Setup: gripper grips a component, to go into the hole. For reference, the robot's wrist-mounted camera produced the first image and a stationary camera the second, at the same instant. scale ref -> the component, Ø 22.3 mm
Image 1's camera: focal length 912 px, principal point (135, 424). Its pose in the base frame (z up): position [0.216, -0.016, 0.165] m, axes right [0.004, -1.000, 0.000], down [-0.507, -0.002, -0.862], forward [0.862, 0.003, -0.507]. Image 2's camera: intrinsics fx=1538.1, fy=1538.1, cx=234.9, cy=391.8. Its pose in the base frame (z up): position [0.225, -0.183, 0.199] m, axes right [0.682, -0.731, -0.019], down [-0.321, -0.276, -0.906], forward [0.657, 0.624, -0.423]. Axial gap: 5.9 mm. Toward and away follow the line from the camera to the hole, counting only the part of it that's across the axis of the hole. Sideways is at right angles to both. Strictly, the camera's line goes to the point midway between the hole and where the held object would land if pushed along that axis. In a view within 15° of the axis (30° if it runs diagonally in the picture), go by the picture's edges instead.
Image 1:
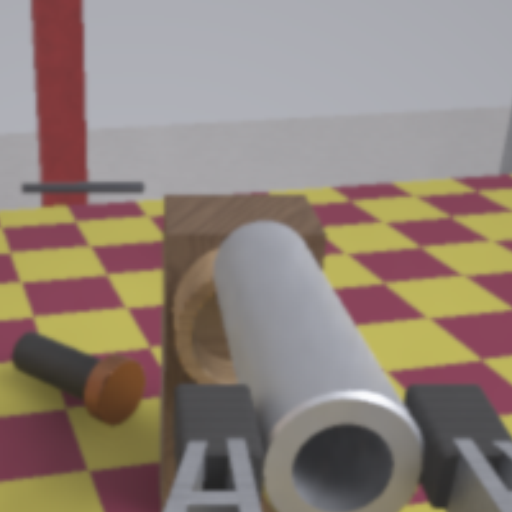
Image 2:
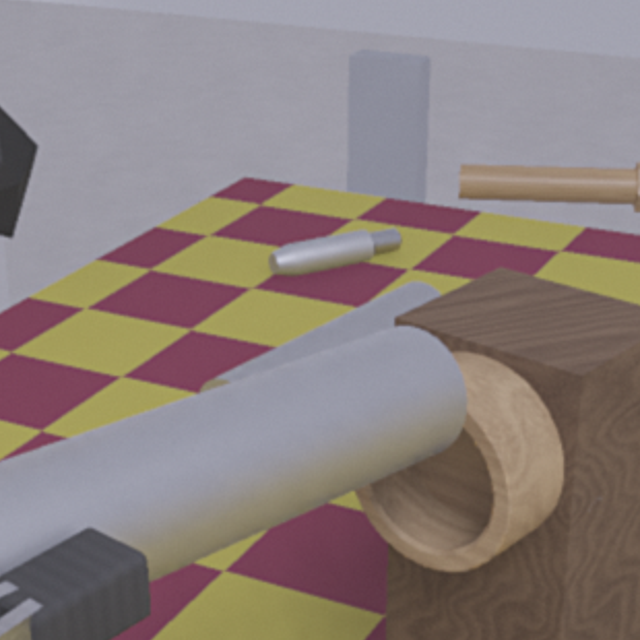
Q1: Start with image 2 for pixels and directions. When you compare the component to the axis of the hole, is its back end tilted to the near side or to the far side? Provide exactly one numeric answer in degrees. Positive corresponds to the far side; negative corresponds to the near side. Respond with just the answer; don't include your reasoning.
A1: -3
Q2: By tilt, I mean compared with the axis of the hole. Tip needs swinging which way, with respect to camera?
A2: Toward the camera.
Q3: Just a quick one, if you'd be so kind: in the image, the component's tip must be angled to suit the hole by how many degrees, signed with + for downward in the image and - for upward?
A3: -4°
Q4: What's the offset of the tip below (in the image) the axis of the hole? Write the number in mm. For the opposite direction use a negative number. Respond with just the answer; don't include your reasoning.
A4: -13.9
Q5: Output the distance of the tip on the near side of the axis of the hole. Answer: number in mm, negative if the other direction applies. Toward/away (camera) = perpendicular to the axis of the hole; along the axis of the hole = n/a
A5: 13.4
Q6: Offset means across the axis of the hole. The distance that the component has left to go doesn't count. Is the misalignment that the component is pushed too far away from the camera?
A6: No
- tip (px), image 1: (261, 269)
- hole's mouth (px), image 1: (248, 335)
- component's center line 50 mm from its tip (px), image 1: (293, 347)
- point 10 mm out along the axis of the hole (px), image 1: (253, 353)
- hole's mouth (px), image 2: (424, 478)
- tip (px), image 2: (412, 391)
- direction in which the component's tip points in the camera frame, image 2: [0.69, -0.24, 0.69]
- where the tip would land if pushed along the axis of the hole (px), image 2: (433, 380)
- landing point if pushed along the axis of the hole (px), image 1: (259, 260)
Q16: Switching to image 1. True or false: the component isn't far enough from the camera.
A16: True
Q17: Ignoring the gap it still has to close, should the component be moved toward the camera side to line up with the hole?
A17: No
